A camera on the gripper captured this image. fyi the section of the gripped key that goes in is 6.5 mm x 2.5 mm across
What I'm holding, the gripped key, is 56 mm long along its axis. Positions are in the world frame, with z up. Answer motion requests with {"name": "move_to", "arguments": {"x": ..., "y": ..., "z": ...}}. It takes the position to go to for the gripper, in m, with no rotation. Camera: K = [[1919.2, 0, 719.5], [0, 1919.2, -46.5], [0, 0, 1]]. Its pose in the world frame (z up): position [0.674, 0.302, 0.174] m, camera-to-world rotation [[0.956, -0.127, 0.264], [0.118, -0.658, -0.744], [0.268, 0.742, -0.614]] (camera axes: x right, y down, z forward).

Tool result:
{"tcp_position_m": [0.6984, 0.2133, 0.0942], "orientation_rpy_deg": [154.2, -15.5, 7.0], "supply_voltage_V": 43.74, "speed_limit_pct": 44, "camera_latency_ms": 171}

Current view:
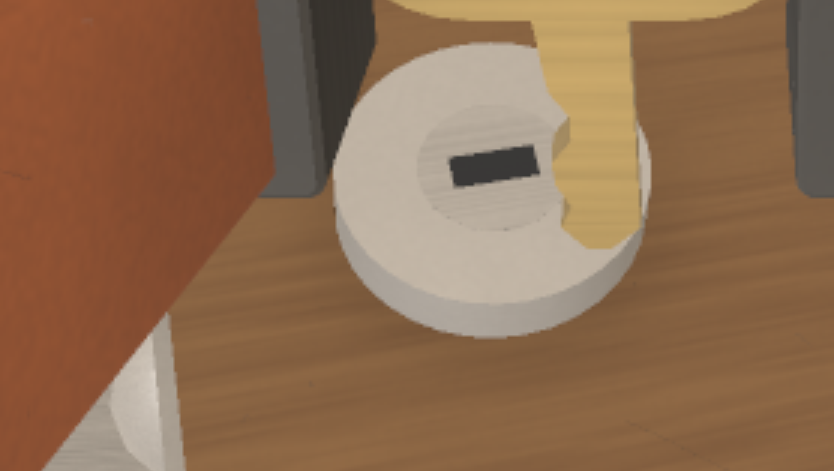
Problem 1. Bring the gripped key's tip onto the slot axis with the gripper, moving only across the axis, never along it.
{"name": "move_to", "arguments": {"x": 0.6929, "y": 0.2133, "z": 0.0821}}
